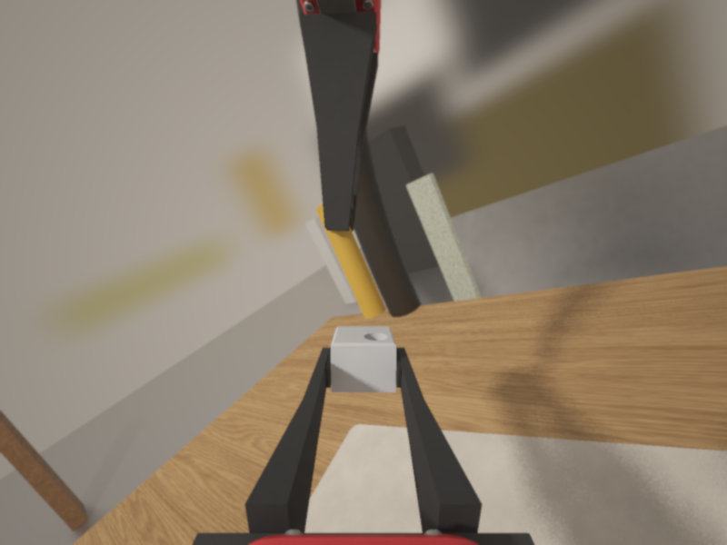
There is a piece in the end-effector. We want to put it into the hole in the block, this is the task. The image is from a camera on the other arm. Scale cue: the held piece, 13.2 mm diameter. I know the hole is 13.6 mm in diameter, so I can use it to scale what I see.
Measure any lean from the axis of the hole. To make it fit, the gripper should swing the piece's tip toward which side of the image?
Left
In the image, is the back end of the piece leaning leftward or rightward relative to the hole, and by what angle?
Leftward, 24°
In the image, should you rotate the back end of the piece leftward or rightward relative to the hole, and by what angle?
Rightward, 24°
